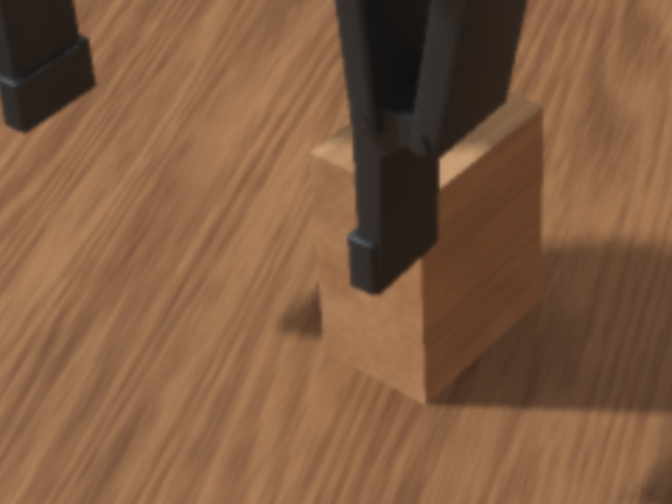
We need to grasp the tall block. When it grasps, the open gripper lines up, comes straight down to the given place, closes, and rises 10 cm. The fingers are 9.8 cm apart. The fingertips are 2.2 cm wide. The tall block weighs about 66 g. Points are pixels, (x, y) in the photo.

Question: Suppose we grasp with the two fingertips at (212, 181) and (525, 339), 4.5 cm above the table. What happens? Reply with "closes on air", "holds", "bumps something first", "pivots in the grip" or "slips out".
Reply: holds
